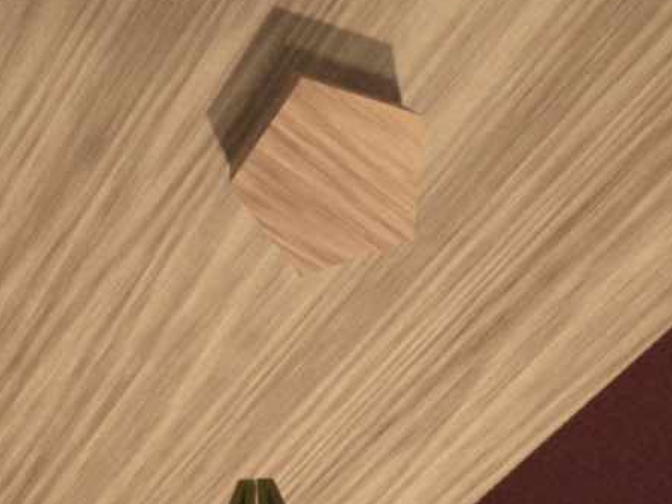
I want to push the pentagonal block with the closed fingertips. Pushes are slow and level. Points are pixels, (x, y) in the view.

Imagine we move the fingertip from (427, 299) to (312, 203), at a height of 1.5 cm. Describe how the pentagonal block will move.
It slides, and turns clockwise by about 25° (seen from above).
